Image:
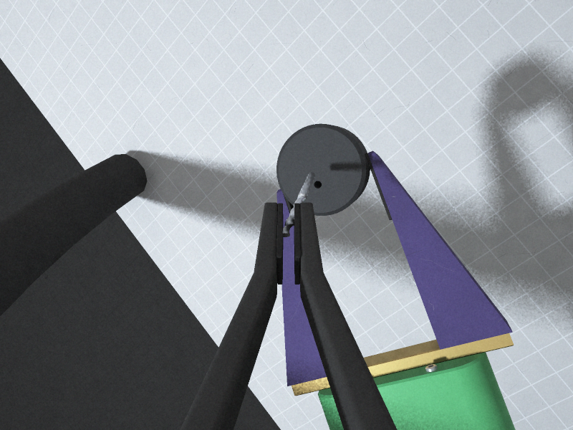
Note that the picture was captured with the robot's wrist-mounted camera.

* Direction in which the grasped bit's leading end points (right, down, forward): [0.19, -0.39, 0.90]
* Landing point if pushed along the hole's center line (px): (318, 173)
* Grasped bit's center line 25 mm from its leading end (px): (302, 195)
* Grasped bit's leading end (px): (311, 175)
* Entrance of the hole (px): (317, 184)
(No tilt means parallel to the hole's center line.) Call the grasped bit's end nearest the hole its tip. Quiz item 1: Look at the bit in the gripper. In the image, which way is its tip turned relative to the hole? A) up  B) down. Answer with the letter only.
A
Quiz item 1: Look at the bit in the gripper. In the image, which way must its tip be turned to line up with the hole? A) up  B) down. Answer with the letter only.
B
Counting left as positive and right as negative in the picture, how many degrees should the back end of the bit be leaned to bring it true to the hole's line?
6°
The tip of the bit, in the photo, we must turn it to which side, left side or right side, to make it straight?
right
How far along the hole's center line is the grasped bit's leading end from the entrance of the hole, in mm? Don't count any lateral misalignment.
Hard to tell when looking along the axis: probably 1 to 22 mm. A look from the side would settle it.
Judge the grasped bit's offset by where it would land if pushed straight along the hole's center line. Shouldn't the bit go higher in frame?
No
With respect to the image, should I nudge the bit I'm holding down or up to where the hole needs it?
down
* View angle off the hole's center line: 14°
